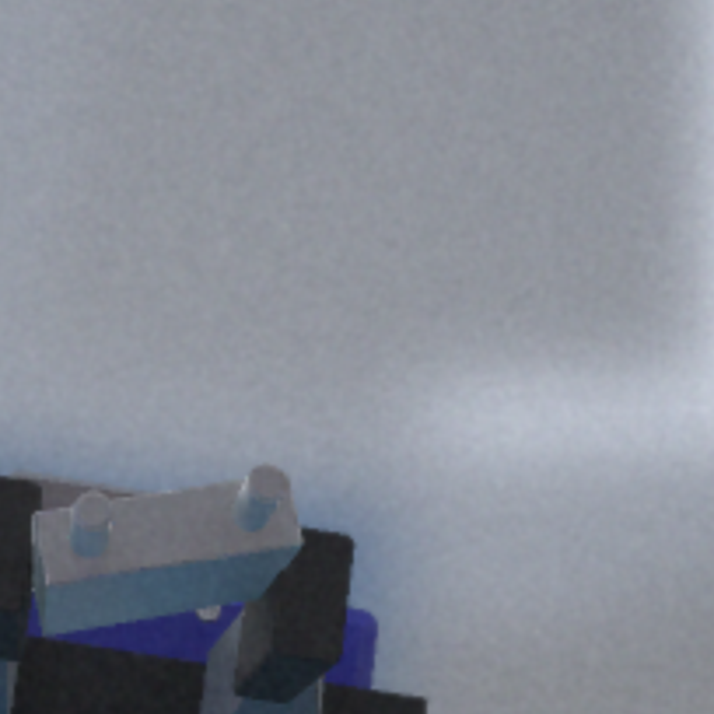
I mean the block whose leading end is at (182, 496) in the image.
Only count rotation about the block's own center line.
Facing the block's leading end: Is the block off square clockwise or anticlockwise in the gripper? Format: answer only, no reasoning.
Anticlockwise
